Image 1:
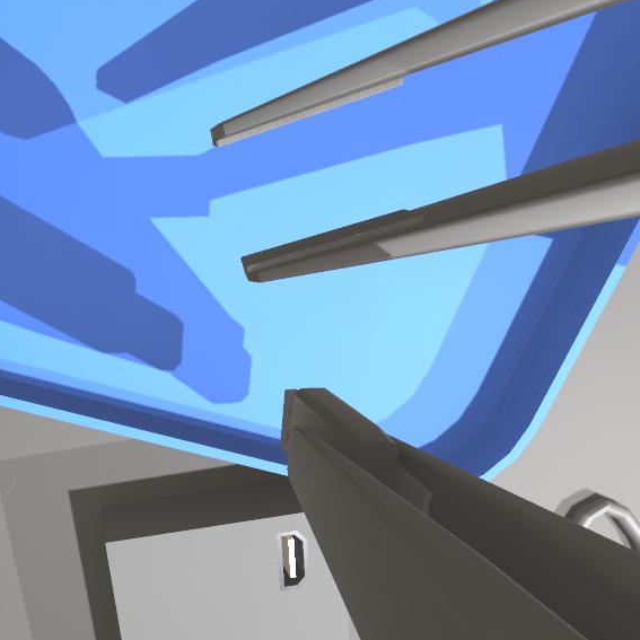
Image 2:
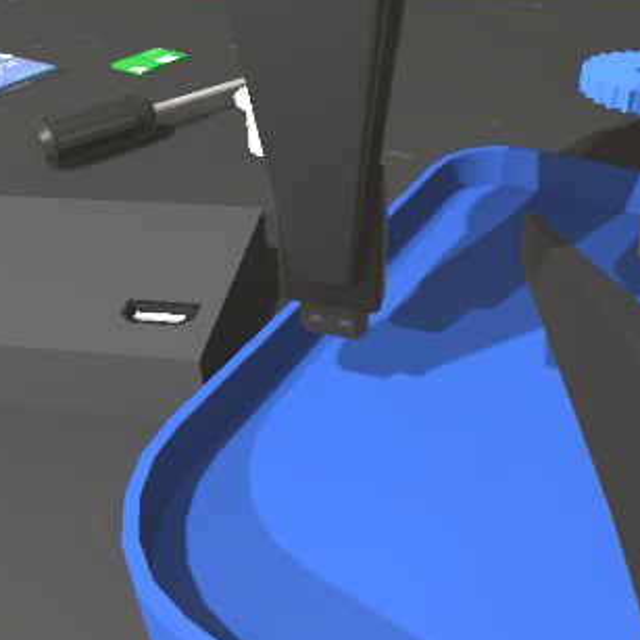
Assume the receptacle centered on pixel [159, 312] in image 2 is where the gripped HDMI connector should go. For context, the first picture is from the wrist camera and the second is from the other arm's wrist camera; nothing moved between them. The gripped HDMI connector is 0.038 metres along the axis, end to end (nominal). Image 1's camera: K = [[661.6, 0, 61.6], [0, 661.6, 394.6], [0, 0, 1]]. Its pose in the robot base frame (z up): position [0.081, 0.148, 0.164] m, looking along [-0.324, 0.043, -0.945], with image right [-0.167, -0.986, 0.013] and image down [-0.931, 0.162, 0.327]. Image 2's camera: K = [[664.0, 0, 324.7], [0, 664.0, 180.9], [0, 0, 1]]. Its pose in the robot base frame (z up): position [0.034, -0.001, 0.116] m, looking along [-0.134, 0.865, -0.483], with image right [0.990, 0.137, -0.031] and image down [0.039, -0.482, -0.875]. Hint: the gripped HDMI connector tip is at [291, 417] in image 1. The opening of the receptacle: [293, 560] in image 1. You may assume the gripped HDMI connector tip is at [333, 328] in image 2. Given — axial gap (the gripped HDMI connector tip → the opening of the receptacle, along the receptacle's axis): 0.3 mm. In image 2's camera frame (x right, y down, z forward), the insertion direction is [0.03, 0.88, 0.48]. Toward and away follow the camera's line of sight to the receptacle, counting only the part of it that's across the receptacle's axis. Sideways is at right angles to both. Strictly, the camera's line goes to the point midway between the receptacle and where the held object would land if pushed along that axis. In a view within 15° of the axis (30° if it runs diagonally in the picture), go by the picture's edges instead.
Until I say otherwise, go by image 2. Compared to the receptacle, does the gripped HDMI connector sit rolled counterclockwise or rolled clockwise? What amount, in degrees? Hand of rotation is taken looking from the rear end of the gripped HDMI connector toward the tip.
Clockwise, 8°
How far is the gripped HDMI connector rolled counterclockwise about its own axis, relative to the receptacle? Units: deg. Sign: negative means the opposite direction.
-8
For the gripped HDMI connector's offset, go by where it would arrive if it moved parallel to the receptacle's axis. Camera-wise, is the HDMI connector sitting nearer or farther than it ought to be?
nearer
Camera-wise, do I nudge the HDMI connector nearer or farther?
farther
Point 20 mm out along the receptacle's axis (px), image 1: [324, 611]
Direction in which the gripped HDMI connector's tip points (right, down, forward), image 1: [-0.04, -0.31, 0.95]
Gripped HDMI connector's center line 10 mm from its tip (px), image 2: [332, 291]
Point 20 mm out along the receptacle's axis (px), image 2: [144, 235]
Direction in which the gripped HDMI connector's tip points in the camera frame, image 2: [0.02, 0.86, 0.51]
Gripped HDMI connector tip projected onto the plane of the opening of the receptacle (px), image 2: [333, 330]
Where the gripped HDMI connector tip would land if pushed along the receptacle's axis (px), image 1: [291, 417]
